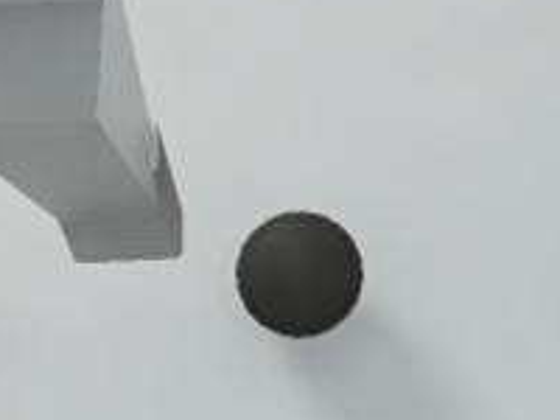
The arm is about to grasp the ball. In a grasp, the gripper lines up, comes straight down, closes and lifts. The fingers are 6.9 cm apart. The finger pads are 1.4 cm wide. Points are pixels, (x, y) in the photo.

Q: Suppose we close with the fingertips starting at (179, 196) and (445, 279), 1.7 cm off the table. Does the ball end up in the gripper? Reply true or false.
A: true
